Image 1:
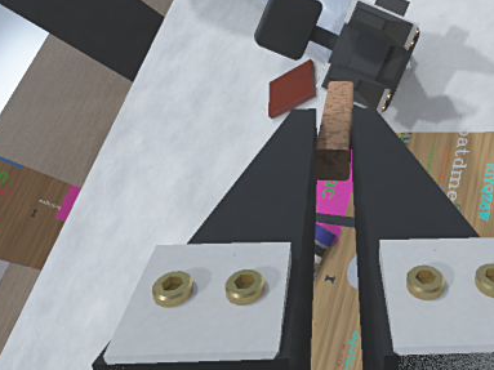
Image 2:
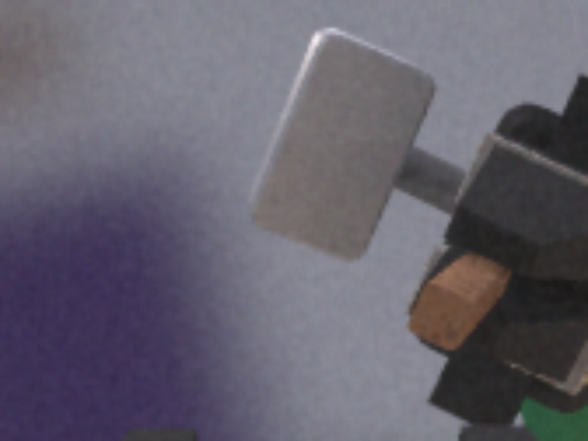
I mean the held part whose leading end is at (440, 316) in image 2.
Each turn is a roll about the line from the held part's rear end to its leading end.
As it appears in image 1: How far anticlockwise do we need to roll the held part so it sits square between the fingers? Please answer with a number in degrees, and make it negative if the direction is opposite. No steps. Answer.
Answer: 0.1
